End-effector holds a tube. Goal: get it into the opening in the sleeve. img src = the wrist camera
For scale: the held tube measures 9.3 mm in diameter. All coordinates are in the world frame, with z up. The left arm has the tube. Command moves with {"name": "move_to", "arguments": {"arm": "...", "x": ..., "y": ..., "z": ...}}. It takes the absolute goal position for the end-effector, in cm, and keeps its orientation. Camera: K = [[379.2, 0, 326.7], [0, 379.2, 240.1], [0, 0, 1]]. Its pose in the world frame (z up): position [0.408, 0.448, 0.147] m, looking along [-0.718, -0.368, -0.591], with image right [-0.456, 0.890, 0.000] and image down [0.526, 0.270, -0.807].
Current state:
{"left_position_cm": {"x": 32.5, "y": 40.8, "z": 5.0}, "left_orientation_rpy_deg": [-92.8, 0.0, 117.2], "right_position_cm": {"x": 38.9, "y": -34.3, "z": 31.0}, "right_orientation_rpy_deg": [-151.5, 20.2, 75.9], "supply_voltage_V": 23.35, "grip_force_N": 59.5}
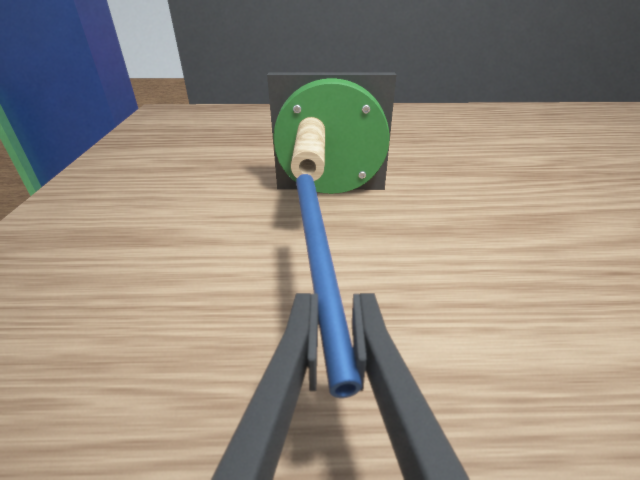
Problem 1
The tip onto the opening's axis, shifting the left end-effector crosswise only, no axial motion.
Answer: {"name": "move_to", "arguments": {"arm": "left", "x": 32.5, "y": 40.8, "z": 4.9}}
